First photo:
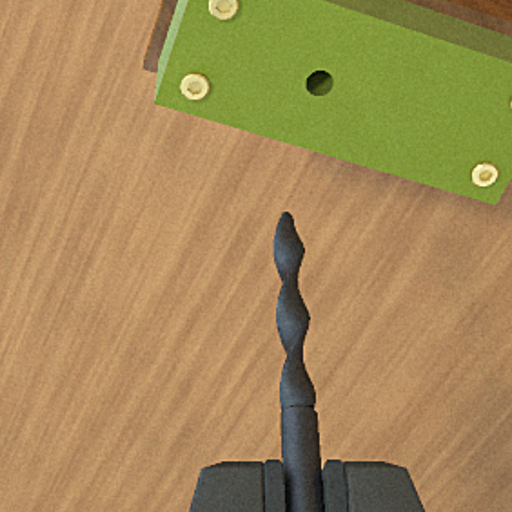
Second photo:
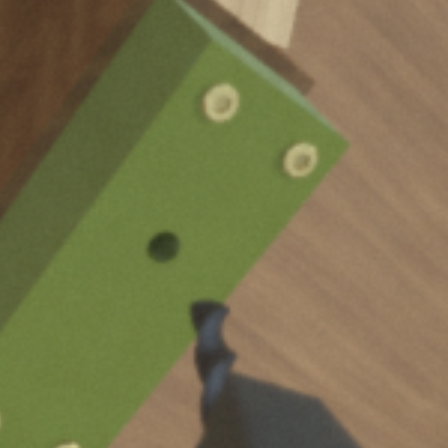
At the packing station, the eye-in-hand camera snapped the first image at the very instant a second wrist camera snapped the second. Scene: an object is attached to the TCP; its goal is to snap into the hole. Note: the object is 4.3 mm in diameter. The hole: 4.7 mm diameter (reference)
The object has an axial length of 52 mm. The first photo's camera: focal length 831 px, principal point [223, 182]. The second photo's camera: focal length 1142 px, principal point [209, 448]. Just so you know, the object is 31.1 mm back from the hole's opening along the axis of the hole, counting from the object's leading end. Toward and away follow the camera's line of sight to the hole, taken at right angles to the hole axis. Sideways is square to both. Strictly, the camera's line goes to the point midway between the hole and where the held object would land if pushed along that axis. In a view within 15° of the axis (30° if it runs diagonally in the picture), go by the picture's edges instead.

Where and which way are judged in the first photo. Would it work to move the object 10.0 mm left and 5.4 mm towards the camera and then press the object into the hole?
No. That move goes the wrong way. Tilt the object's rear end 7° right and 17° towards the camera, pivoting on its leading end. Move the object 10.0 mm right and 5.4 mm towards the camera. Then guide it straight in.
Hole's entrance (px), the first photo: [319, 83]
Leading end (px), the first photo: [287, 221]
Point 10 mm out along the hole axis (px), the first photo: [327, 107]
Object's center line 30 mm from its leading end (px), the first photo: [299, 420]
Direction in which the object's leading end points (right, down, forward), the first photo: [0.01, -0.73, 0.68]
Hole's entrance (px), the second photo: [163, 247]
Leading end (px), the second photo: [209, 308]
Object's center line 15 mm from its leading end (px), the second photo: [218, 374]
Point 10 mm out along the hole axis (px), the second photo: [187, 285]
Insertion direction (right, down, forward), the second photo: [-0.33, -0.61, 0.72]
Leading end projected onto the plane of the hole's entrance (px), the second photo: [128, 181]
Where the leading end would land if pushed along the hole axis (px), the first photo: [269, 126]
